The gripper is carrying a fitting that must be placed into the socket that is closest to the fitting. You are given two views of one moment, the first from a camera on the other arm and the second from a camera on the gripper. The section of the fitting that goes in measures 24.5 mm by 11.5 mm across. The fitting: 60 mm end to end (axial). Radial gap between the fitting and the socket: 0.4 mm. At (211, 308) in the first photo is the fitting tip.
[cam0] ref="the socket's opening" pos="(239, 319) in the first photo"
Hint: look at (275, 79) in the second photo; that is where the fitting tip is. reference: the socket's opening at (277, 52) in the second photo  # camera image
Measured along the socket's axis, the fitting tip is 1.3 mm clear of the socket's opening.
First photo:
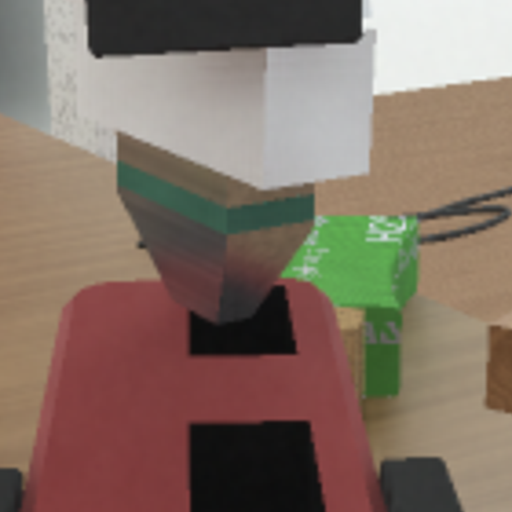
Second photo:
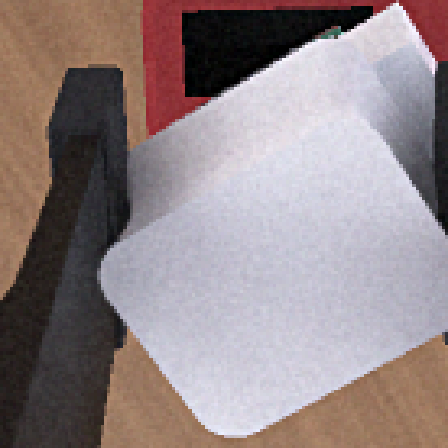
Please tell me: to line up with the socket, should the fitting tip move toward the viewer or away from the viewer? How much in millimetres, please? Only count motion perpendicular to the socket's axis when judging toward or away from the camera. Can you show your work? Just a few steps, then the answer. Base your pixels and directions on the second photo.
The second photo: tip at (275, 79), socket at (277, 52)
The first photo: tip at (211, 308), socket at (239, 319)
Let g be the gap along the axis, d the offset away from the second photo's camera, and s the offset to the right in the second photo
s ≈ -0.4 mm
In the second photo it looks 3.6 mm out along the axis: 0.34 g + 0.94 d = 3.6
In the first photo it looks 1.3 mm out along the axis: 0.95 g - 0.01 d - 0.32 s = 1.3
Solving: g = 1.3 mm, d = 3.4 mm
Answer: Toward, 3.4 mm
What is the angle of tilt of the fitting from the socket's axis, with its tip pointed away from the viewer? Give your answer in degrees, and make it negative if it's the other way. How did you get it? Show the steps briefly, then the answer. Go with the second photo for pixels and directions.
Tip at (275, 79)
50 mm back along its center line: (284, 241)
If it were straight, that would be at (281, 253)
The difference has a component of 12.5 px toward the viewer
At about 8.68 px/mm, that's 12.5 / 8.68 = 1.4 mm
Its back end leans asin(1.4 / 50) = 2° that way, so its tip points away from the viewer
Answer: 2
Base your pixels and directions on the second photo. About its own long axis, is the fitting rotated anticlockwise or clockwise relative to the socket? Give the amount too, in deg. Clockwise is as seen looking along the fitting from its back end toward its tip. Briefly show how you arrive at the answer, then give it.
Across its tip, its midline runs from (243, 98) to (308, 60)
Matched to the socket, that would run from (237, 80) to (313, 78)
So it's rolled about 31° anticlockwise
Answer: Anticlockwise, 31°
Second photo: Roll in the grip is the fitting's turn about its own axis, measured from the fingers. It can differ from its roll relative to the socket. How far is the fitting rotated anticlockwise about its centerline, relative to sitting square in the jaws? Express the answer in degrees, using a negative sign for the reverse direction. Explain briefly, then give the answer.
Across its tip, its midline runs from (243, 98) to (308, 60)
Square in the fingers, that would run from (237, 80) to (313, 78)
So it's rolled about 31° anticlockwise
Answer: 31
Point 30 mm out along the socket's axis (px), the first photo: (236, 63)
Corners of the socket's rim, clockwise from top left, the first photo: (187, 288), (285, 285), (297, 354), (188, 357)
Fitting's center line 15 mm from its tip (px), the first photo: (212, 184)
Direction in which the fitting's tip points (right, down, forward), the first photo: [0.00, 0.90, 0.44]
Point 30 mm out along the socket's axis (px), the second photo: (281, 141)
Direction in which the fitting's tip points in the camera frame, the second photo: [0.01, -0.36, 0.93]
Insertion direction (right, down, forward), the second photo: [0.02, -0.38, 0.92]
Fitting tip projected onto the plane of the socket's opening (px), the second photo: (275, 76)
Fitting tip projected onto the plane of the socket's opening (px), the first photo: (211, 319)
